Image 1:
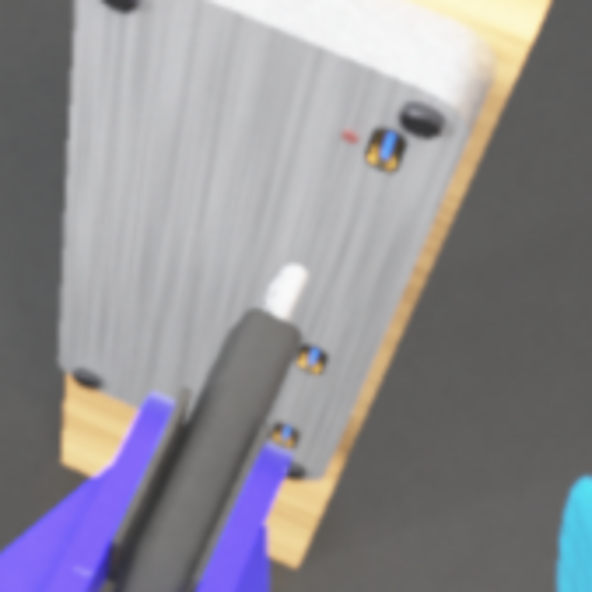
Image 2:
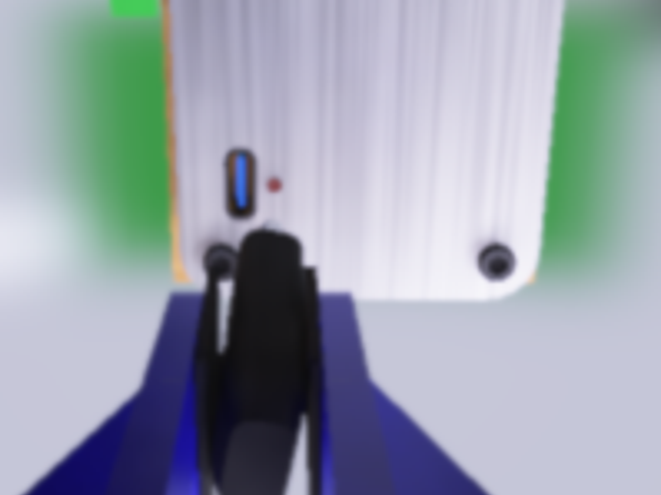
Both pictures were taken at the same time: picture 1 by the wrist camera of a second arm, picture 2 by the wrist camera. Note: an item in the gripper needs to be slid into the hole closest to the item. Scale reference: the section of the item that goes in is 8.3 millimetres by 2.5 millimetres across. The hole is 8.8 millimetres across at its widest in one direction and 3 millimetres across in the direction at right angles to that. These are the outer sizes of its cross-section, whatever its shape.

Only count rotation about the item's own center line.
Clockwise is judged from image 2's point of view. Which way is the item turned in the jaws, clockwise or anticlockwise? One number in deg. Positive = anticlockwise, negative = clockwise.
-11
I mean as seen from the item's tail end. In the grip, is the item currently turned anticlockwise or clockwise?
clockwise
